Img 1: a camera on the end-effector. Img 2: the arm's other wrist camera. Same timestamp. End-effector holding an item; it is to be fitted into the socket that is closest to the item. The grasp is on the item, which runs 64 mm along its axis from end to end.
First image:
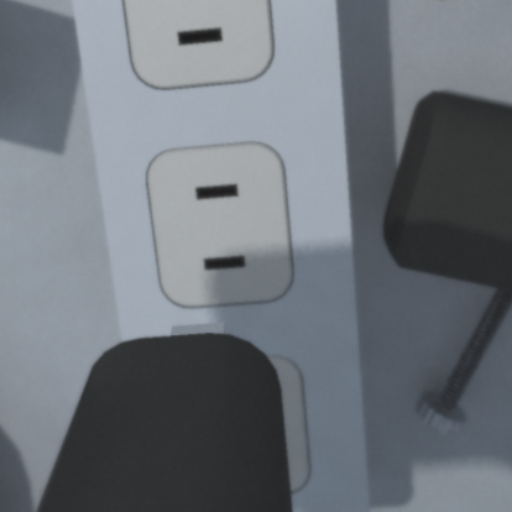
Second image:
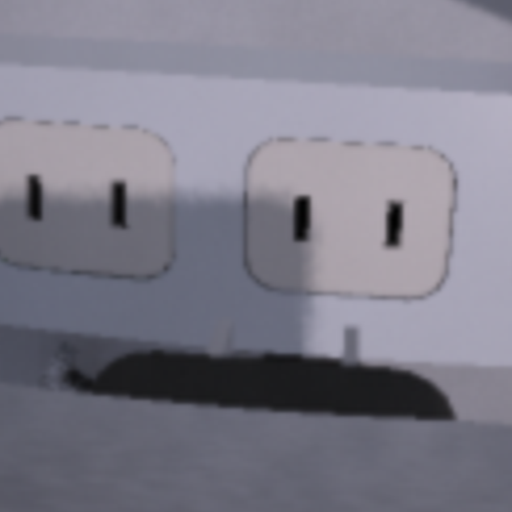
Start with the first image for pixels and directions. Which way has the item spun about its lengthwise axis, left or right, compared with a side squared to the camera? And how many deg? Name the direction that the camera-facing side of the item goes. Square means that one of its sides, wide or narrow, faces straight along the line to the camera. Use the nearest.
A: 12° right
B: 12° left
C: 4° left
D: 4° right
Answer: B
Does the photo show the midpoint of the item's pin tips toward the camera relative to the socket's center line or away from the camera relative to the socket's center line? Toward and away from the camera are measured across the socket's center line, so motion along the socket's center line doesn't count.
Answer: away
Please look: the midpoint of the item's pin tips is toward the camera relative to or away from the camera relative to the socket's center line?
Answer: away
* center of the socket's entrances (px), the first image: (220, 227)
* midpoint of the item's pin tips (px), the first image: (204, 375)
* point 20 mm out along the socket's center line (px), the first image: (215, 277)
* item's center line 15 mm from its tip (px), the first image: (195, 449)
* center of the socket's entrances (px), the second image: (348, 221)
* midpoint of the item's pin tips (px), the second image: (287, 348)
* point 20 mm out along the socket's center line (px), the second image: (340, 282)
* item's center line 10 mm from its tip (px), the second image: (279, 399)
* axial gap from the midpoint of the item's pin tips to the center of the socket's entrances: 39 mm
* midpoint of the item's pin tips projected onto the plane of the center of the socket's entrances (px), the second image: (315, 213)
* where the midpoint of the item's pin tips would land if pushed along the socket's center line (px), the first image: (217, 253)
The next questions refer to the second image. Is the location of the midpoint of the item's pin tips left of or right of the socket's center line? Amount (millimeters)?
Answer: 5 mm left
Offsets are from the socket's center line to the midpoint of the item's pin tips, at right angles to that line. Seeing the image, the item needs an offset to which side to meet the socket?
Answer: The right
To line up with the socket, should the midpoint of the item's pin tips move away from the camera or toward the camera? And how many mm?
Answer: 1 mm away
